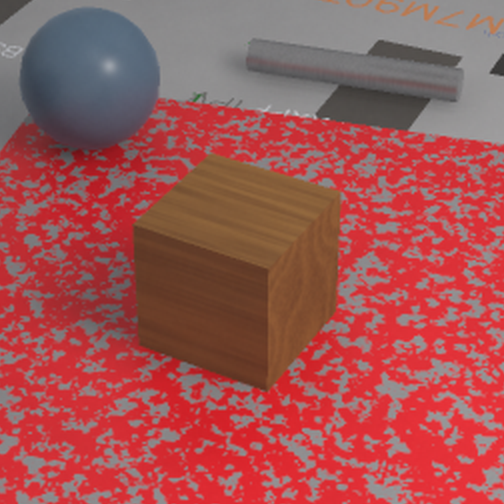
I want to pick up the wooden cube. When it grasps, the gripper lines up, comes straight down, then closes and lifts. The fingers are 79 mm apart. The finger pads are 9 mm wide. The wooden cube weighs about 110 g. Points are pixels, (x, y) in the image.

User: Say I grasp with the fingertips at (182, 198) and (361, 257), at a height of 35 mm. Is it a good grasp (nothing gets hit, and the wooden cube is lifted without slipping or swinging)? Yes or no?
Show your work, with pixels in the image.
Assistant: Way in: clear.
The fingers overlap it by 21 mm from their tips.
Width at the pads: 55 mm
Once gripped, the pads press on it head-on.
Weight: about 110 g
Center of mass: (238, 269), 22 mm horizontally from the middle of where it's gripped
The pads can hold that.
Answer: Yes
